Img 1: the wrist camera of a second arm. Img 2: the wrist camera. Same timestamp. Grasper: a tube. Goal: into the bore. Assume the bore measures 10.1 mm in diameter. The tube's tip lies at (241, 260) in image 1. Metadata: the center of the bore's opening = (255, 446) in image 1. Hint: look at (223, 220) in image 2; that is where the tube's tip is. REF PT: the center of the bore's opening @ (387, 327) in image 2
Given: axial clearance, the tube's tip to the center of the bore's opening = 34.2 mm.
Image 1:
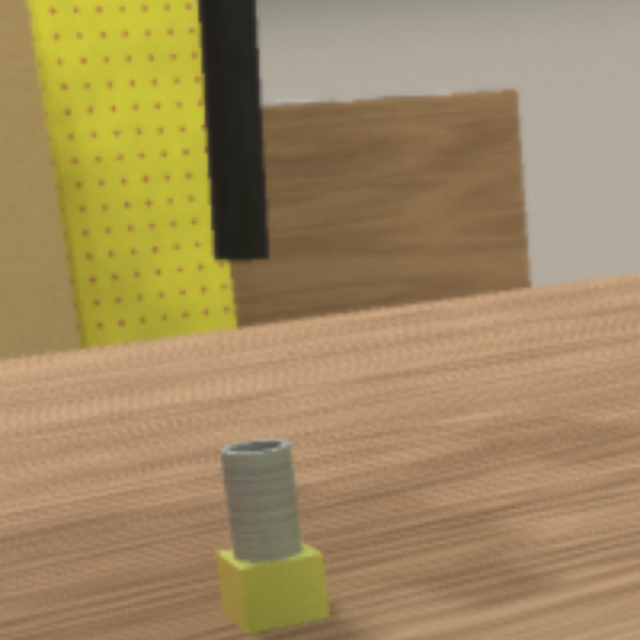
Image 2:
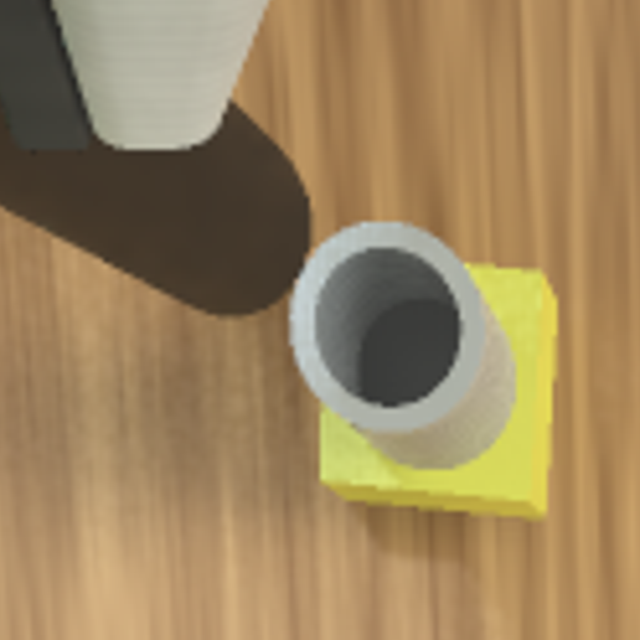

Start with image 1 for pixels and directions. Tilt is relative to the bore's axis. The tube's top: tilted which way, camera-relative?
Away from the camera.
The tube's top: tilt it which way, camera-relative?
Toward the camera.
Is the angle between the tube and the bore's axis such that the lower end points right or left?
left
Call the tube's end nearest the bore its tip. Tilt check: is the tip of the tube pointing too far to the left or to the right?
left
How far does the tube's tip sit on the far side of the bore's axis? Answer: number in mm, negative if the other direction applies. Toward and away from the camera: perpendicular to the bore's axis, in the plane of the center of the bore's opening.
-3.5
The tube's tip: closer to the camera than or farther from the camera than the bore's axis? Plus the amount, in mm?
closer, 3.5 mm
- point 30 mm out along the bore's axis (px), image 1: (235, 283)
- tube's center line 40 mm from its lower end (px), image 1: (228, 21)
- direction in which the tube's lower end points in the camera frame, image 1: [0.02, 0.97, 0.23]
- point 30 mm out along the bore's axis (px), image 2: (305, 231)
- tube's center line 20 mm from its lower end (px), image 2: (149, 164)
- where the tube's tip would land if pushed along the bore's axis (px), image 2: (331, 331)
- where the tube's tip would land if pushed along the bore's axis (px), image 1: (264, 448)
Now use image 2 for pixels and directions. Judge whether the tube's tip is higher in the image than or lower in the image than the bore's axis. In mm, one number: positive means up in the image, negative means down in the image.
-0.3
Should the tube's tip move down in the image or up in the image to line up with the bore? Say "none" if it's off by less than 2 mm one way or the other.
none
